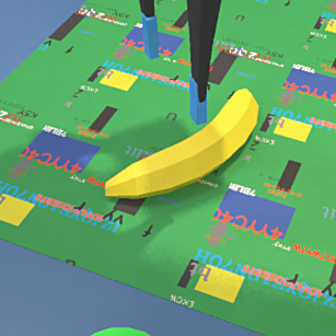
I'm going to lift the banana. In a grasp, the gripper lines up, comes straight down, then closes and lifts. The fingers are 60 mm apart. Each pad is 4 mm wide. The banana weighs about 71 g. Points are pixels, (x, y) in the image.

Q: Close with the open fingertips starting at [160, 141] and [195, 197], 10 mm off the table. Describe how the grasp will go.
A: It's held firmly, and lifts cleanly.
